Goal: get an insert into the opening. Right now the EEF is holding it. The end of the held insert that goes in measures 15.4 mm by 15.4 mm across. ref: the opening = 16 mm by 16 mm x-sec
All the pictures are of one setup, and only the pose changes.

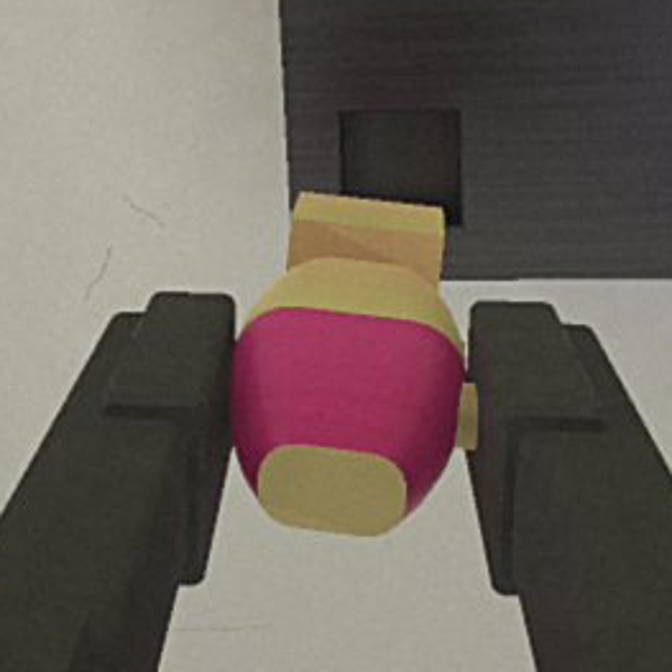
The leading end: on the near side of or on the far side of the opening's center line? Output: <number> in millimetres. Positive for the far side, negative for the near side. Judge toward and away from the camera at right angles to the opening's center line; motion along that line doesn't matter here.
4
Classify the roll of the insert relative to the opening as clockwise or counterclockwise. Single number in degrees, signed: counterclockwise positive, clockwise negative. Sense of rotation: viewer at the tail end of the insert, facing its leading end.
-8
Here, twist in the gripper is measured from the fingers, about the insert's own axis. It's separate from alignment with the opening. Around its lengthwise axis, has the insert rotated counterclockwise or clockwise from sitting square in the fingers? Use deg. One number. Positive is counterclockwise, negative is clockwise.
-4
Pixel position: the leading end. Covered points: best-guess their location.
(364, 265)
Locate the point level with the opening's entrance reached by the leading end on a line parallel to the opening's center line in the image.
(376, 195)
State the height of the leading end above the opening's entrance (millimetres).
25 mm

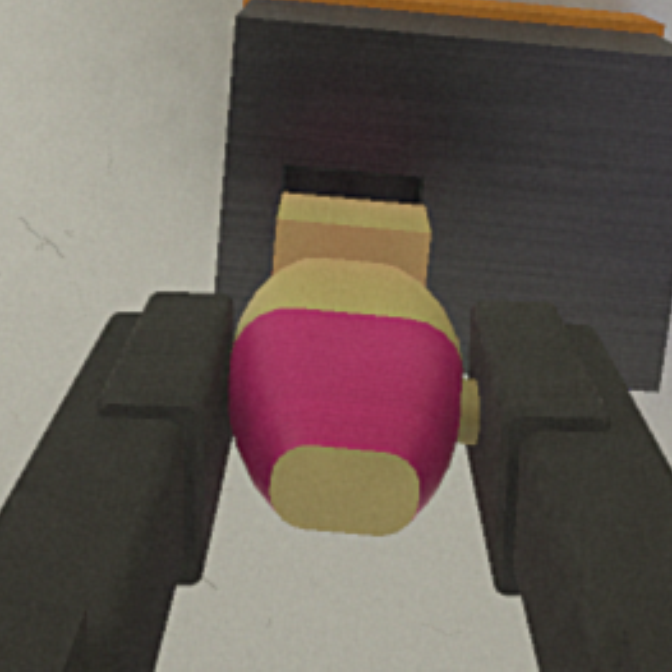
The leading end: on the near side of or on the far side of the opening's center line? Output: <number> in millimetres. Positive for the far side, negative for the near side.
0
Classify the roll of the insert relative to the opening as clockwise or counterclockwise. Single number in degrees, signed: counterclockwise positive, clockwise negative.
0
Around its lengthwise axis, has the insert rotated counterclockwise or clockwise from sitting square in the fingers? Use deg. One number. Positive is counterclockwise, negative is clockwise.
-4
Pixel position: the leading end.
(347, 264)
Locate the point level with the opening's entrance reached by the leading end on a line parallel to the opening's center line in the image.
(347, 238)
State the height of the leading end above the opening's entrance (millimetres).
8 mm

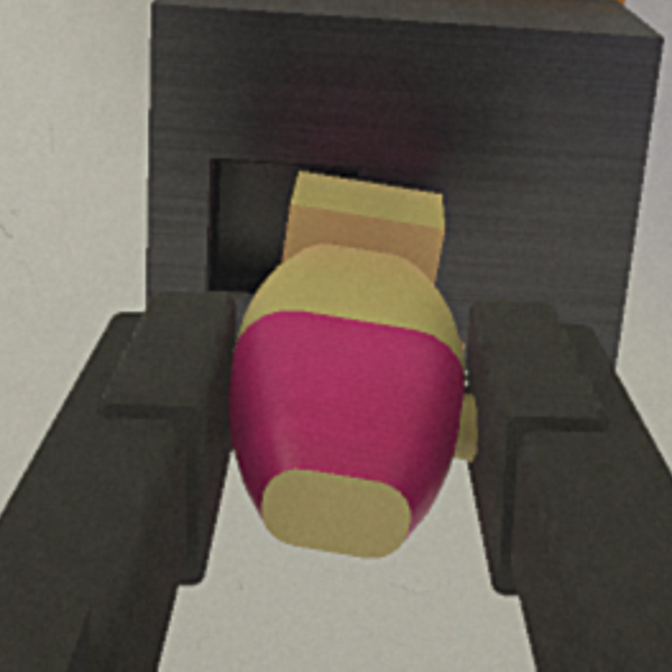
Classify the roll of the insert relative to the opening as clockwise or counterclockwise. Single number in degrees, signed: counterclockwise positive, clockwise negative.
-5
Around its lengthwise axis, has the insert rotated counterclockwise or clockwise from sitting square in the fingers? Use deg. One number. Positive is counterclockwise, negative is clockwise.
-7
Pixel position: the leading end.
(359, 245)
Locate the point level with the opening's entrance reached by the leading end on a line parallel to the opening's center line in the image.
(359, 235)
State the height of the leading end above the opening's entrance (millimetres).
2 mm

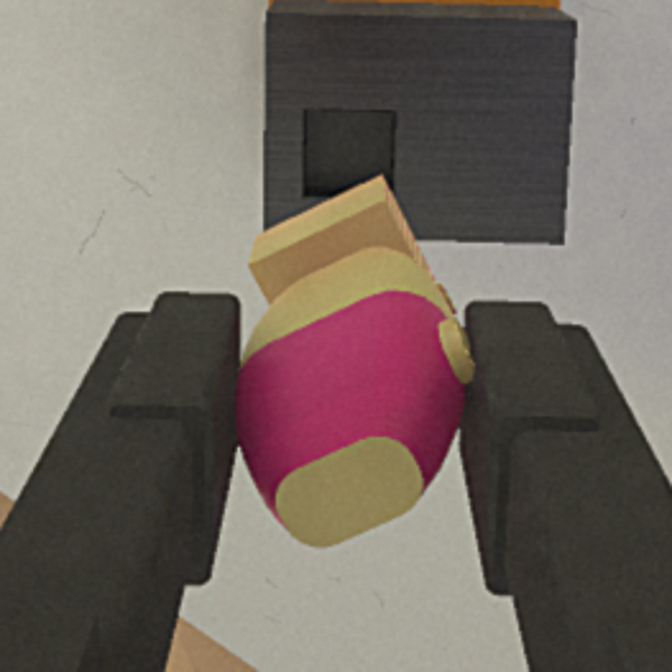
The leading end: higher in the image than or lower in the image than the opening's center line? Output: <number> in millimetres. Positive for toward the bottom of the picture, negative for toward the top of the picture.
-6
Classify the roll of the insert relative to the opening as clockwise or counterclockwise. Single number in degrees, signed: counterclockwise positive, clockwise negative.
28
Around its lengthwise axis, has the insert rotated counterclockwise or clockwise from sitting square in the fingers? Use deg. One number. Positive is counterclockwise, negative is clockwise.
28
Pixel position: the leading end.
(350, 263)
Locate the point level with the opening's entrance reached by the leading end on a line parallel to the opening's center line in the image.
(351, 122)
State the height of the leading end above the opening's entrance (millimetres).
68 mm

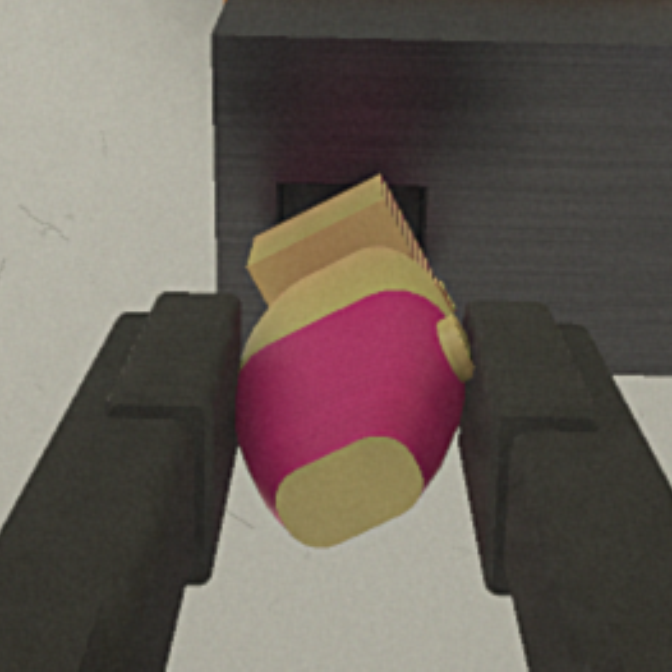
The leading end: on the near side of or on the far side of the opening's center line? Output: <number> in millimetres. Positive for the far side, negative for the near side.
0
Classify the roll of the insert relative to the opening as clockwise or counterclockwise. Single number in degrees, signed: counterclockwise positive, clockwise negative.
29
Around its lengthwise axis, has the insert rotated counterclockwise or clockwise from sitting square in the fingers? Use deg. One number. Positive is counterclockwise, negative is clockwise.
29
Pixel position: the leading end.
(350, 263)
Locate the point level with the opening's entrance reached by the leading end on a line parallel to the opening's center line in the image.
(350, 250)
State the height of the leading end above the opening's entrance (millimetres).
3 mm

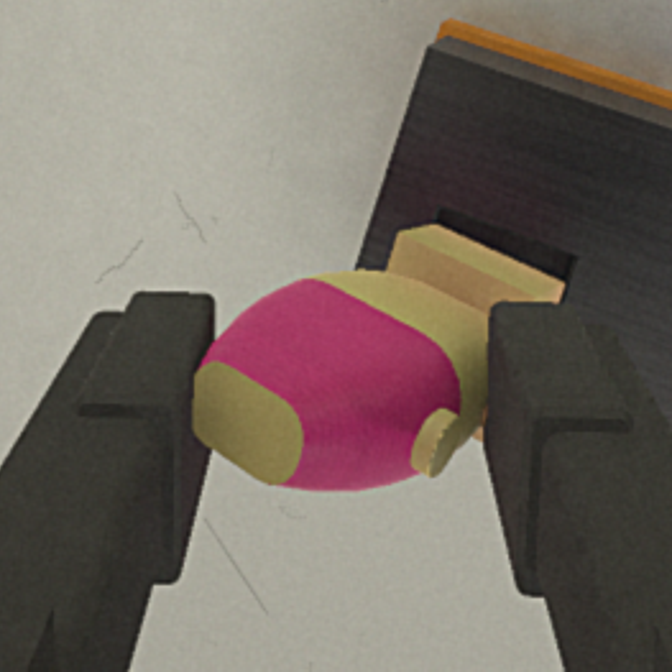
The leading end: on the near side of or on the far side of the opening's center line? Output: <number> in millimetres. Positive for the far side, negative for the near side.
0
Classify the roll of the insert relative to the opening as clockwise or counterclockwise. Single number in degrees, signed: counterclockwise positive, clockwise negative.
1
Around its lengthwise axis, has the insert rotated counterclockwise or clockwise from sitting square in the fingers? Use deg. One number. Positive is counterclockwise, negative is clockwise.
-18
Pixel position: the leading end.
(478, 318)
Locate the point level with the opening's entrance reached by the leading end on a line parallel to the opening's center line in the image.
(484, 295)
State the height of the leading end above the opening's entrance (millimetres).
8 mm
